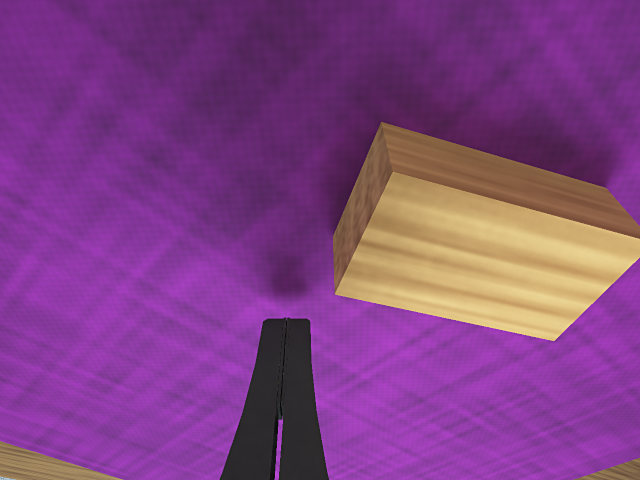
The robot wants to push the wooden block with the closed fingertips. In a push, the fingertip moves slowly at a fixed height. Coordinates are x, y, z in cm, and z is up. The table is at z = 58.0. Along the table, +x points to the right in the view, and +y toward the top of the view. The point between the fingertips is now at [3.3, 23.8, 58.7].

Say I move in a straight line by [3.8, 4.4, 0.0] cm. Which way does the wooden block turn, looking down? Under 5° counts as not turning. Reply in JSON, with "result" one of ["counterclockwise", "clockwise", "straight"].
{"result": "clockwise"}
